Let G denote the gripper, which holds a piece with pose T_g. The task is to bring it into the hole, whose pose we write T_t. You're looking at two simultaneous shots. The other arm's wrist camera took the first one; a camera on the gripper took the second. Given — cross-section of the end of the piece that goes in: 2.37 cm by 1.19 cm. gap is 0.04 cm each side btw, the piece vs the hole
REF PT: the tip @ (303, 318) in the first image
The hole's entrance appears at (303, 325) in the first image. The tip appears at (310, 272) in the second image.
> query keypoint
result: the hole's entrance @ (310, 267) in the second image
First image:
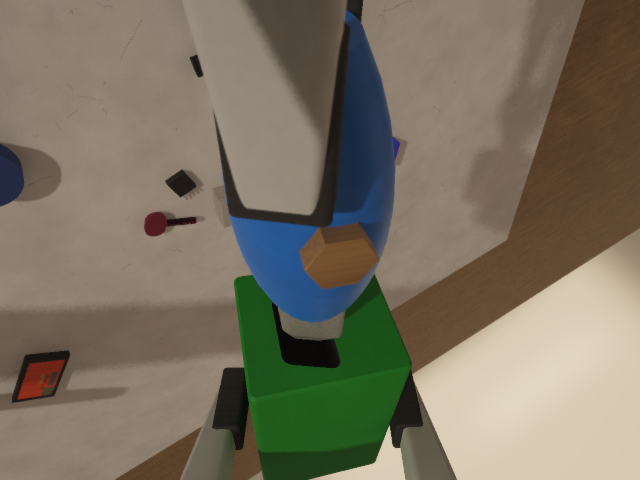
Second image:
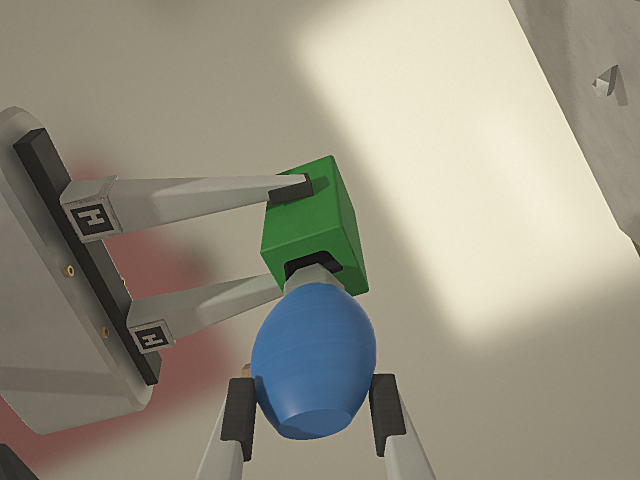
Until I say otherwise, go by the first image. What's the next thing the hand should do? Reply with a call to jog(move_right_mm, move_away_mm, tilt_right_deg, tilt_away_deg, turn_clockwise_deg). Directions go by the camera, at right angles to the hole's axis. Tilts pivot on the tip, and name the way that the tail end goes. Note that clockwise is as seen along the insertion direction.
jog(0.0, 0.0, 0, 0, 0)
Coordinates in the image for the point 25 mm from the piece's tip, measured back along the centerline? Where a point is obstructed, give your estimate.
(304, 242)
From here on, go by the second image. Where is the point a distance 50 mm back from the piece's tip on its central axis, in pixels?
(313, 379)
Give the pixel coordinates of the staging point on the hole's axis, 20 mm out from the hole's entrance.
(311, 302)
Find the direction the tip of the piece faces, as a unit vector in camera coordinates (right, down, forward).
[-0.04, -0.58, 0.81]
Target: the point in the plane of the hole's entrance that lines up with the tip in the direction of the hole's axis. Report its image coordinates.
(310, 267)
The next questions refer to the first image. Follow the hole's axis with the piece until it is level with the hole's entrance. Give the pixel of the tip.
(302, 325)
